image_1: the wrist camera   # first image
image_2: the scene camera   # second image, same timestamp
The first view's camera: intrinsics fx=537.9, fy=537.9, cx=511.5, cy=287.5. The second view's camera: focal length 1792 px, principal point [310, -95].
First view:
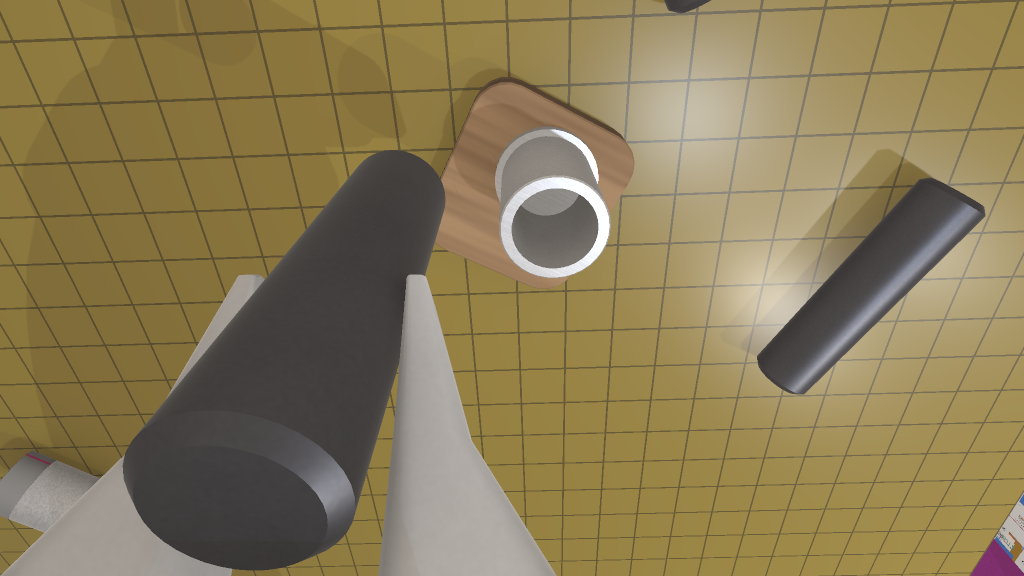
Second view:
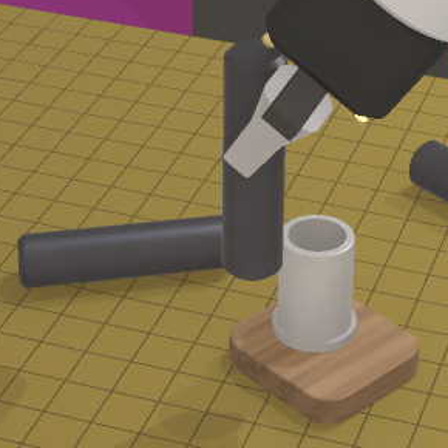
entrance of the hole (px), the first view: [554, 229]
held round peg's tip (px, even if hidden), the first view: [399, 194]
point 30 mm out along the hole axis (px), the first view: [565, 291]
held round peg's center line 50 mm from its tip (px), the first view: [336, 314]
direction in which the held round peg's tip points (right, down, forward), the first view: [0.00, -0.50, 0.87]
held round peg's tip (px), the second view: [252, 266]
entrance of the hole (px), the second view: [317, 234]
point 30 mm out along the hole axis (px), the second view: [319, 163]
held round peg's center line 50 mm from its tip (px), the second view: [254, 140]
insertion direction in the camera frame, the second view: [-0.03, 0.92, 0.39]
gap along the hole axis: 6 mm
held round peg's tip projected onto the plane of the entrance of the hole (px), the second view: [251, 281]
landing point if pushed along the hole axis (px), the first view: [404, 184]
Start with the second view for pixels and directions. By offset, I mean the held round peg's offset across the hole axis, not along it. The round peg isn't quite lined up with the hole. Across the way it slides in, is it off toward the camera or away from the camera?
toward
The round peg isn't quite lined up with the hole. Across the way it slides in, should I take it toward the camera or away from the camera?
away
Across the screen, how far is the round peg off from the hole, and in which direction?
23 mm to the left
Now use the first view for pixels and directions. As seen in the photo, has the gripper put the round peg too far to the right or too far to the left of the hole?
It has put it too far to the left.
